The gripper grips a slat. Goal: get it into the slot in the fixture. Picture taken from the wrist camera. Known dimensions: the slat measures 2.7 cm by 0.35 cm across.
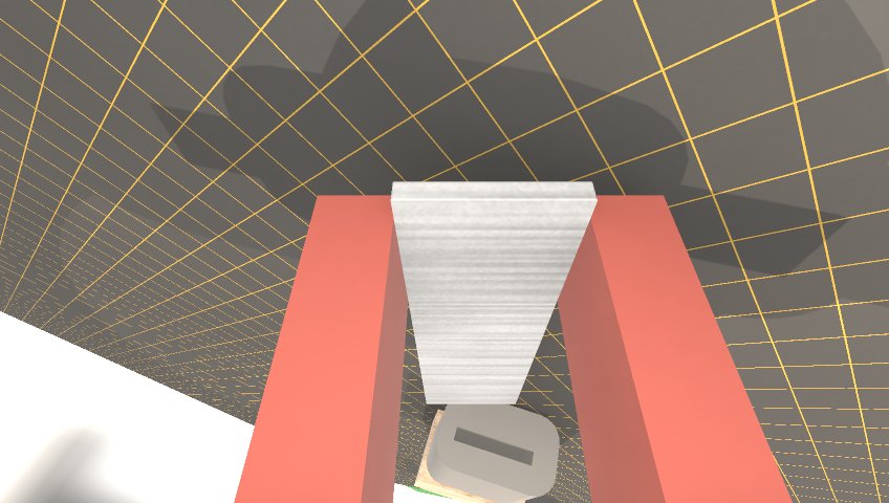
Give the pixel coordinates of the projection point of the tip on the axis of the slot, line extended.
(513, 429)

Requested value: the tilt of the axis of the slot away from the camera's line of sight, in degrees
17 deg

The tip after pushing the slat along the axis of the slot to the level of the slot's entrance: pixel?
(458, 418)

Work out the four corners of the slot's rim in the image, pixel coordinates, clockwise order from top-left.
(457, 426), (533, 451), (531, 465), (453, 440)

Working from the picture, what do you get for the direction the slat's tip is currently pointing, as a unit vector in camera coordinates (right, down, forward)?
[0.00, 0.59, 0.81]

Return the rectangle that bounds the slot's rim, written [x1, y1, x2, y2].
[453, 426, 533, 465]

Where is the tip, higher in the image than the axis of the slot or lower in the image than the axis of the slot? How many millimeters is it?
Higher, 9 mm

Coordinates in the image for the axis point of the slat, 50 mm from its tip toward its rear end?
(479, 323)

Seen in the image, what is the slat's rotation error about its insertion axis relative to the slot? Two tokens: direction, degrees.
anticlockwise 15

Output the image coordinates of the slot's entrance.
(493, 446)

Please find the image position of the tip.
(470, 398)

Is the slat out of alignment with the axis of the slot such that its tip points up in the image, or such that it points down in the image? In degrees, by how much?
Down, 1 deg

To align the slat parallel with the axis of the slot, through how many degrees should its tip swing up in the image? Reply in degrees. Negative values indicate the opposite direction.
1
